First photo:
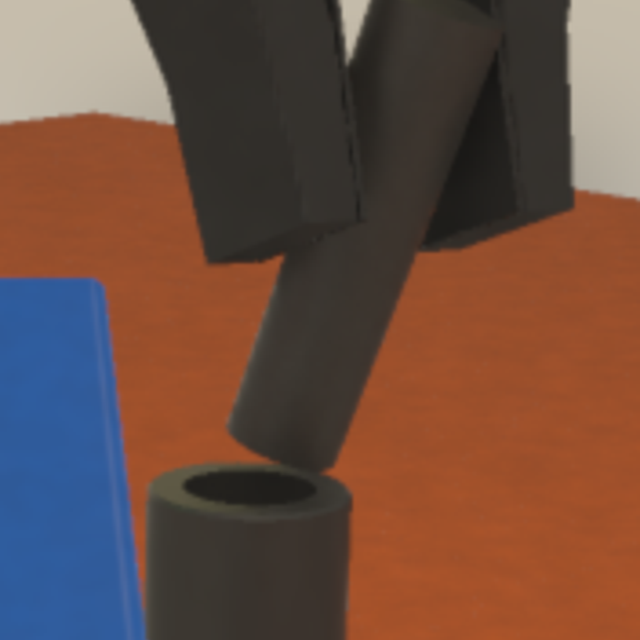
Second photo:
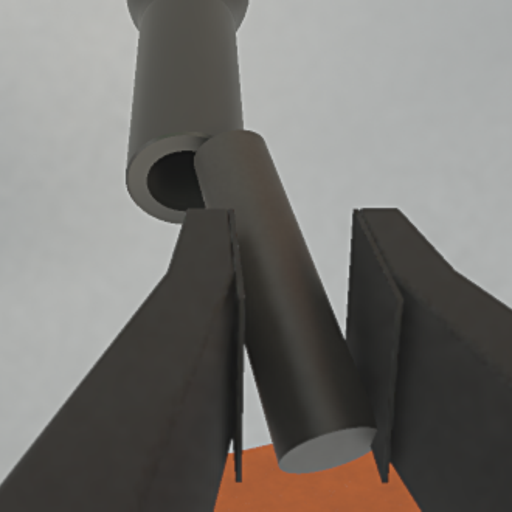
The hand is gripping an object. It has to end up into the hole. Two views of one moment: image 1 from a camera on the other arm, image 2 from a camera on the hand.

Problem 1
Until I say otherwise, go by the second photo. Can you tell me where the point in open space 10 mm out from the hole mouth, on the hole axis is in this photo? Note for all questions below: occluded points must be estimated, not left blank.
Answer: (186, 228)

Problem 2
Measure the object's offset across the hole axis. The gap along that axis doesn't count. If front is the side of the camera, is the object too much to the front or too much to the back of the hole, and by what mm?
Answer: Too much to the front, 6.4 mm.

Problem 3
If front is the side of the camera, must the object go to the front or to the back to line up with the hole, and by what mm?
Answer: To the back, 6.4 mm.

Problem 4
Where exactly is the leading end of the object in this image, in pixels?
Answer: (230, 154)

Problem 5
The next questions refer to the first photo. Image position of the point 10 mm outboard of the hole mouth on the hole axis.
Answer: (252, 378)

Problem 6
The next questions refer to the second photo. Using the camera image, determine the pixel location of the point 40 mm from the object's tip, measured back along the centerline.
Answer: (321, 422)

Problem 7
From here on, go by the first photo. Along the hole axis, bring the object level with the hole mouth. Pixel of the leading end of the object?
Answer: (280, 463)

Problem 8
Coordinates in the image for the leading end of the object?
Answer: (281, 444)

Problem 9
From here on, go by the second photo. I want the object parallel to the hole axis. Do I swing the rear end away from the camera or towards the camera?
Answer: Towards

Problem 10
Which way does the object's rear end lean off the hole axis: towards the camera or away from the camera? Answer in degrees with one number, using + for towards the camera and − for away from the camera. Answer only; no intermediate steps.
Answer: -13

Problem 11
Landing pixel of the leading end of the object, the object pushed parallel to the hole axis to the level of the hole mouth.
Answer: (229, 147)

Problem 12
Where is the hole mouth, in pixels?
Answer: (186, 181)

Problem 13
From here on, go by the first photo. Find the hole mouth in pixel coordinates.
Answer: (249, 487)

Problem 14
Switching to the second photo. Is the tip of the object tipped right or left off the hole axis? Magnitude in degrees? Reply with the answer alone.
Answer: Left, 13°

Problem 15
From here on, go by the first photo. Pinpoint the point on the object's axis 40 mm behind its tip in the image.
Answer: (427, 39)

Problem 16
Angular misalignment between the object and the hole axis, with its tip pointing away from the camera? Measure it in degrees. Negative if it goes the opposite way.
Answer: +5
